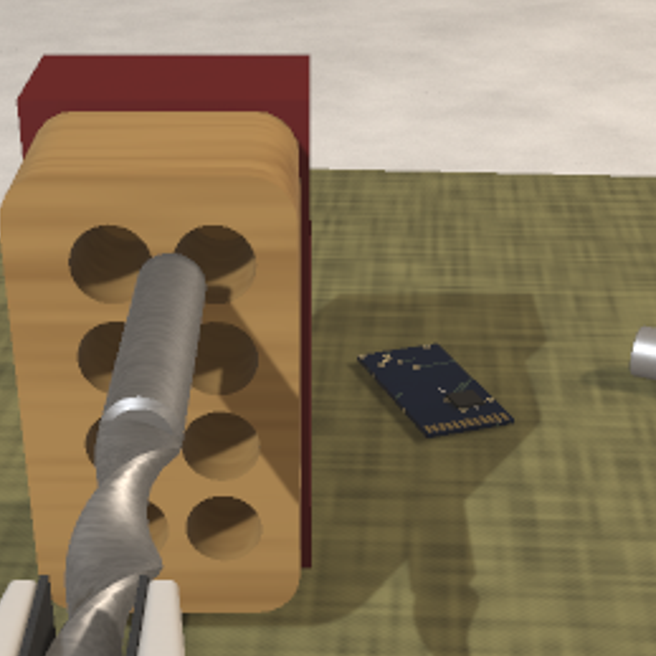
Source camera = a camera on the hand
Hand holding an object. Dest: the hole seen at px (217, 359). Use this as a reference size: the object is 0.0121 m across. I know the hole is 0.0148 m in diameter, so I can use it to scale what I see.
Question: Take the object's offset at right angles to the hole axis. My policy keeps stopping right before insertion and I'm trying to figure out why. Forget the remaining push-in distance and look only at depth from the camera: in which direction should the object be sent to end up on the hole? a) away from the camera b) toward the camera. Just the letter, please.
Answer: a
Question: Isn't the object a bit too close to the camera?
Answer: Yes
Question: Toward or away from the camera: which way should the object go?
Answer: Away from the camera
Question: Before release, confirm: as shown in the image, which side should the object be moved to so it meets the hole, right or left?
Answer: Right
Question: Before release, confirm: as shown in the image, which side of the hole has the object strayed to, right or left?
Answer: Left
